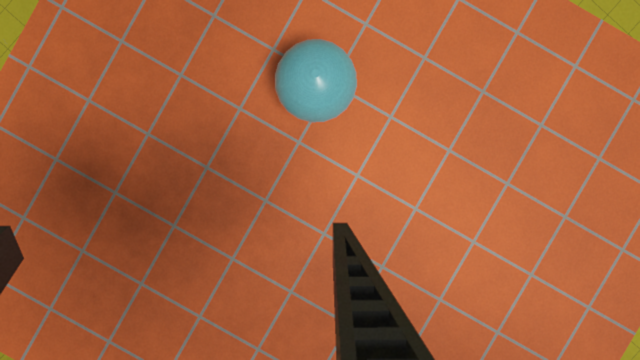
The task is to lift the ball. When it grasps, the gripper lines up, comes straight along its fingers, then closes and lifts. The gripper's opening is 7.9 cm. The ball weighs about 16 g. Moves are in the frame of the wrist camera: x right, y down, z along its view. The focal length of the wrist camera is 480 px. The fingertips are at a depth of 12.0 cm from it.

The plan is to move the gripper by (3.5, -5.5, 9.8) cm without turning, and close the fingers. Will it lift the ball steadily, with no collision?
Yes

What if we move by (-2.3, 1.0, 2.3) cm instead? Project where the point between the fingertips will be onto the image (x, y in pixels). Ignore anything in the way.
(120, 264)

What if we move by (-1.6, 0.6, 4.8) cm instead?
(172, 239)

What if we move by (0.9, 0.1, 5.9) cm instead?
(246, 224)

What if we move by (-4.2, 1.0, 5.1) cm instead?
(100, 250)
